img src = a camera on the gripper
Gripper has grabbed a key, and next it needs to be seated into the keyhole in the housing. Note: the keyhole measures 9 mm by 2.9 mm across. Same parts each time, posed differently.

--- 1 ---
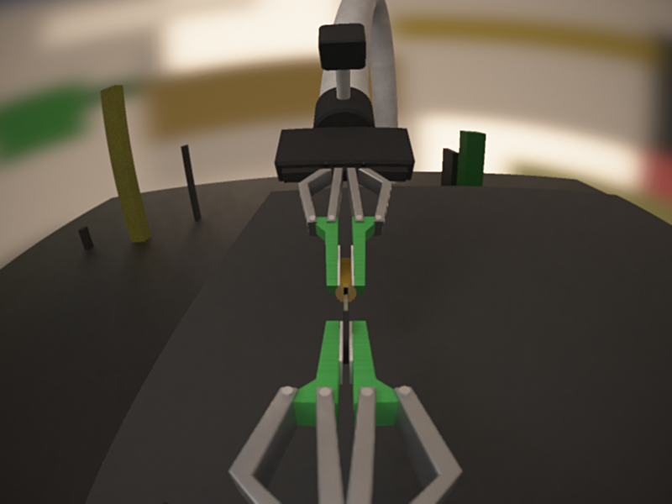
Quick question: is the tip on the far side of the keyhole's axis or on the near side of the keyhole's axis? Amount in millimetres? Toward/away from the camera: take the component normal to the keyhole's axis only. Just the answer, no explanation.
0.0 mm

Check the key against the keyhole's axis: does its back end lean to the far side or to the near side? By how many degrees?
0.0°

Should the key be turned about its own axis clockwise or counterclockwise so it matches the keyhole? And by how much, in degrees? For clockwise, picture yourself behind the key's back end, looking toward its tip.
0.0°

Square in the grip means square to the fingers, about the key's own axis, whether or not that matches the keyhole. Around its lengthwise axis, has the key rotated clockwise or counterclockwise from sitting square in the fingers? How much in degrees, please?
0.0°

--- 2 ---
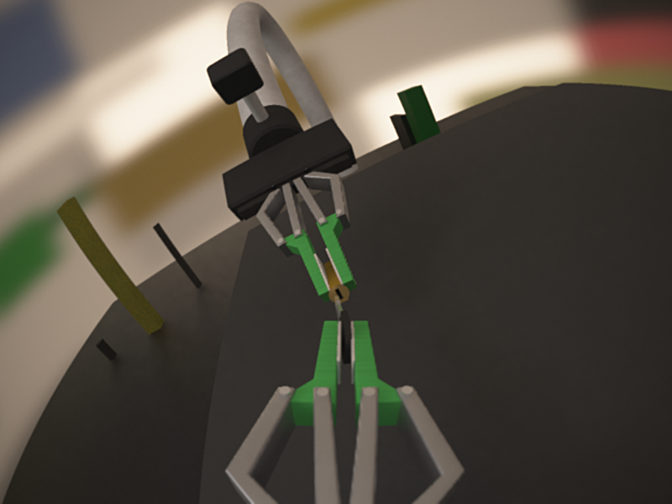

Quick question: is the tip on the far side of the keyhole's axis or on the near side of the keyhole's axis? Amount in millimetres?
near side, 1.2 mm

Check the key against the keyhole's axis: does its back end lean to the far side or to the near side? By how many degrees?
far side, 0.4°

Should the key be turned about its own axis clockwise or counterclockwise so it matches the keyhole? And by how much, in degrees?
counterclockwise, 25.5°

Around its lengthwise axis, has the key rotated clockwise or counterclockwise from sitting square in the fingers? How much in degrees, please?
clockwise, 1.6°

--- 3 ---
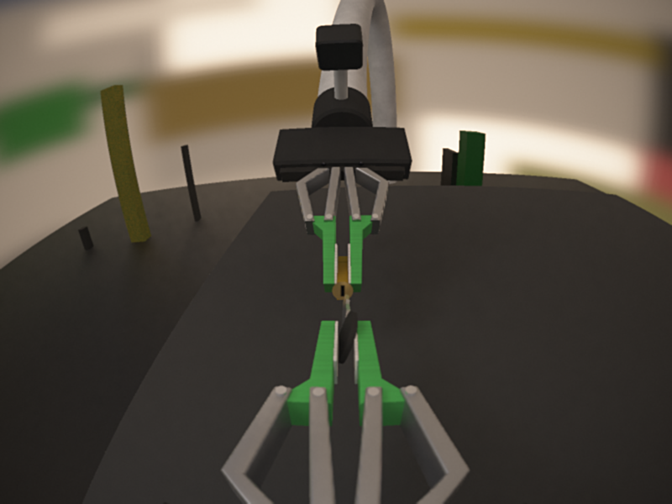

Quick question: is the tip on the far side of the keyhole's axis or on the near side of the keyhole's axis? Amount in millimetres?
far side, 0.4 mm

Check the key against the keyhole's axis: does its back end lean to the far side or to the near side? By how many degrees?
near side, 0.1°

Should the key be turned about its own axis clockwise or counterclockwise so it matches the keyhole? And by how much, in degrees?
counterclockwise, 19.4°

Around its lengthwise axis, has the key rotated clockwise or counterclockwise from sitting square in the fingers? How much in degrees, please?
clockwise, 19.4°

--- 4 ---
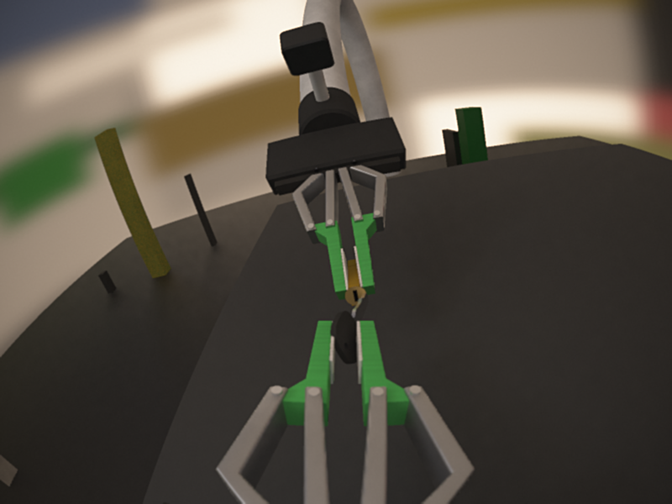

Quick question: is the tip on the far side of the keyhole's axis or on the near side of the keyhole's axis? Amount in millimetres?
near side, 0.6 mm

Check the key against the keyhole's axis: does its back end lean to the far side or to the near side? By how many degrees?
far side, 1.3°

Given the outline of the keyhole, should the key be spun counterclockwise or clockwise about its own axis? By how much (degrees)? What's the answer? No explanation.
clockwise, 15.1°

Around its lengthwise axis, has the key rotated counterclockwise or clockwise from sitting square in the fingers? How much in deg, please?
counterclockwise, 26.4°

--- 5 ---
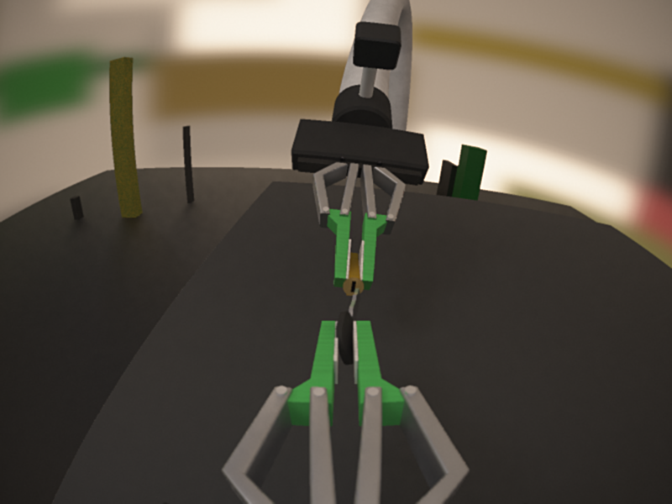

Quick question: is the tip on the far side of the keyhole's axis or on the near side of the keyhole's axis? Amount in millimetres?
near side, 1.6 mm

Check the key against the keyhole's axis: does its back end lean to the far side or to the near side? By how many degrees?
far side, 6.8°

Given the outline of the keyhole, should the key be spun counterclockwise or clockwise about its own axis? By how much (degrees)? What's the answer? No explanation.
clockwise, 21.5°

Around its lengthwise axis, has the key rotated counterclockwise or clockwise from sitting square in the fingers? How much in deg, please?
counterclockwise, 15.2°
